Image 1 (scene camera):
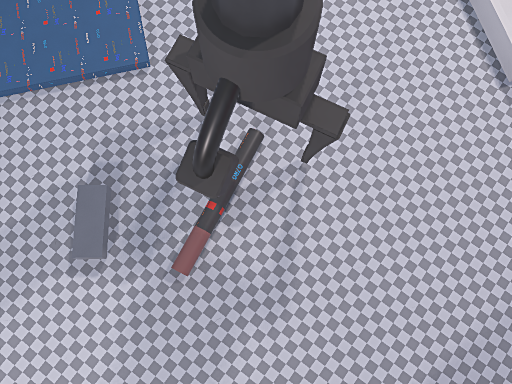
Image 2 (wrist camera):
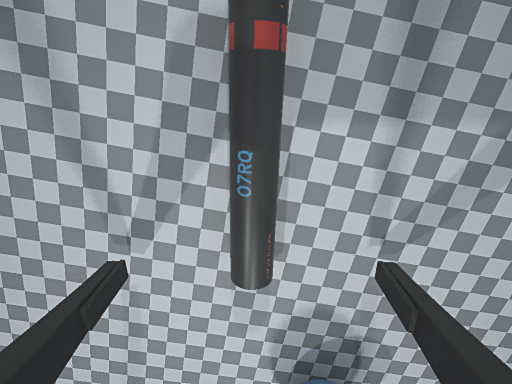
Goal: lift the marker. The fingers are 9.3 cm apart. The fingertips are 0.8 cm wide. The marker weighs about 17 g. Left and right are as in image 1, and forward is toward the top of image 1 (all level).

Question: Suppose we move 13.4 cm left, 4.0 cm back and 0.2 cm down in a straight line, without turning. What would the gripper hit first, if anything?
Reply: The marker
